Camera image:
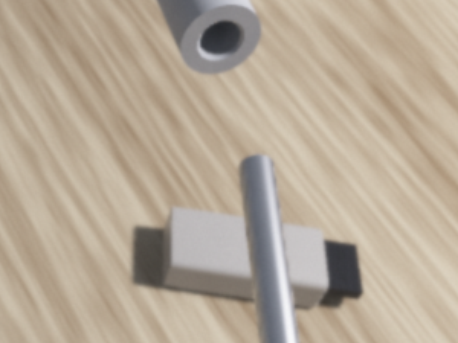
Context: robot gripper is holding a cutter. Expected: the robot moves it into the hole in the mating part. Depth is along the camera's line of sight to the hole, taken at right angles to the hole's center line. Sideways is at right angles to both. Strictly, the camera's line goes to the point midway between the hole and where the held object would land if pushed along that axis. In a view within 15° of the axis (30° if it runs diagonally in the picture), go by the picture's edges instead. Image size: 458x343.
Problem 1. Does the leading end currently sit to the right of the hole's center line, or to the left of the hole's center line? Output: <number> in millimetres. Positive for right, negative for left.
-2.8
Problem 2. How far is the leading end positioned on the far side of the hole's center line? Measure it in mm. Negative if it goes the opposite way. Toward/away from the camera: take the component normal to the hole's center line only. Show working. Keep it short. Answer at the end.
Leading end at [255, 163], hole at [221, 40]
Gap along the axis ≈ 16.2 mm
Pushed straight in, it lands at [217, 82]
Its miss has a component of 35.1 px to the far side
Scale that way ≈ 5.46 px/mm
Offset = 35.1 / 5.46 = 6.4 mm
So: 6.4
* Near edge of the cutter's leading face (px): [251, 155]
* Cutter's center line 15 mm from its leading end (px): [268, 262]
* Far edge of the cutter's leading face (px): [259, 171]
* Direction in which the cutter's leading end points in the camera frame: [-0.01, -0.86, 0.52]
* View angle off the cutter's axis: 52 deg
